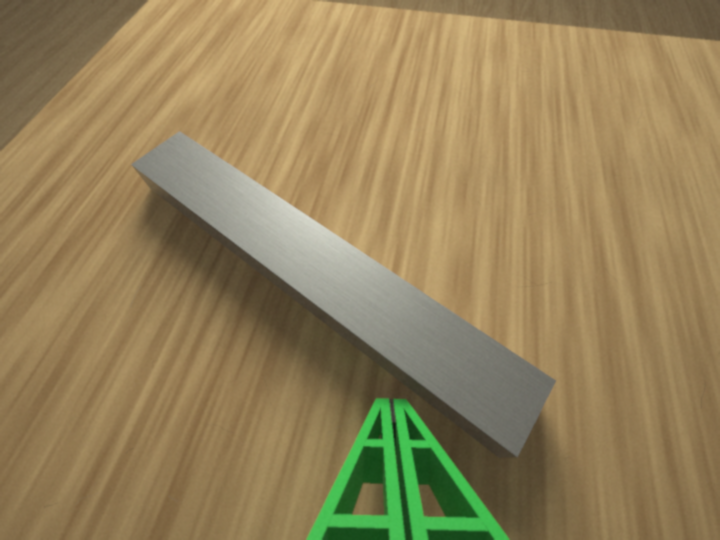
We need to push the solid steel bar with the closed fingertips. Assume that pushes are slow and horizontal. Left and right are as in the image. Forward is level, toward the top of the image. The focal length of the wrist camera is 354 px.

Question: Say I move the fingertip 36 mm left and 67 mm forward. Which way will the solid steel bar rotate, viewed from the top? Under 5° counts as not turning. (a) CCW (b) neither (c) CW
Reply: a

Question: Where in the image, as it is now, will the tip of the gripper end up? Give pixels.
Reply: (312, 266)

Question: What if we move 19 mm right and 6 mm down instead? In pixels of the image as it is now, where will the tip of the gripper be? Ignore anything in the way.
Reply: (434, 413)

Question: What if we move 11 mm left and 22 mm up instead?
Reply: (364, 403)
